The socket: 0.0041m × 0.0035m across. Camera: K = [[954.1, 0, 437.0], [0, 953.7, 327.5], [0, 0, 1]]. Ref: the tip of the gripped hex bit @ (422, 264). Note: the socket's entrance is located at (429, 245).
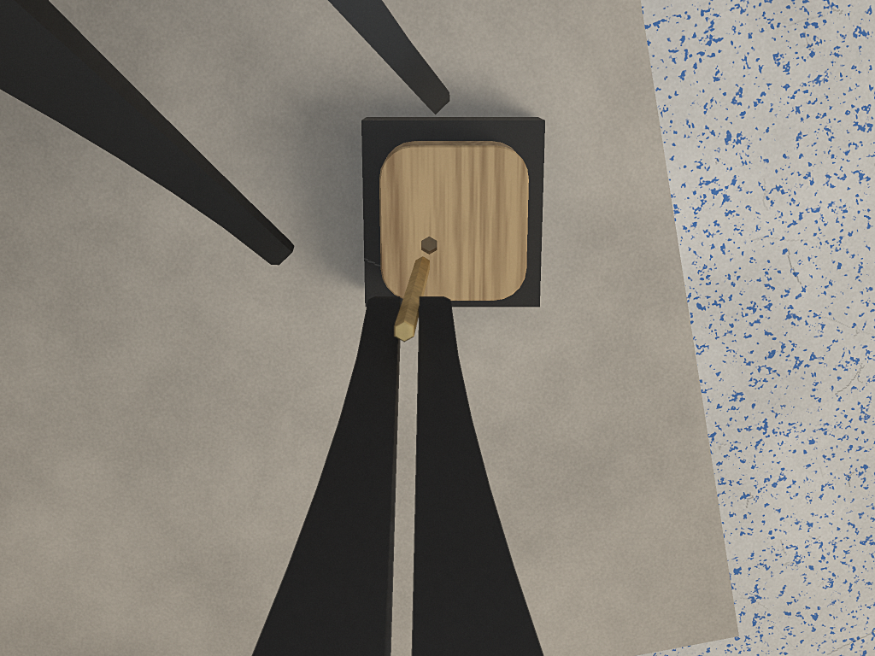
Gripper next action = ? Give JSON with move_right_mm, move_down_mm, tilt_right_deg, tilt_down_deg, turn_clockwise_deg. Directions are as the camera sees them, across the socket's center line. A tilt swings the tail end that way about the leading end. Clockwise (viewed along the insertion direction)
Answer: {"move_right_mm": 1.0, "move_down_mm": 0.9, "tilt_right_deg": 2, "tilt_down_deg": 1, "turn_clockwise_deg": 0}

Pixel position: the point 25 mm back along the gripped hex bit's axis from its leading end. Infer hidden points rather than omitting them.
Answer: (415, 291)

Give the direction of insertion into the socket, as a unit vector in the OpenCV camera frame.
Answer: [0.00, -0.26, 0.97]

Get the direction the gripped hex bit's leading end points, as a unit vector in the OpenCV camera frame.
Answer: [0.04, -0.25, 0.97]

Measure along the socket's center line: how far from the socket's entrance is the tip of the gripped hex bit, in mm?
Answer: Can't tell exactly when looking along the axis: about 7 to 29 mm. A look from the side would settle it.
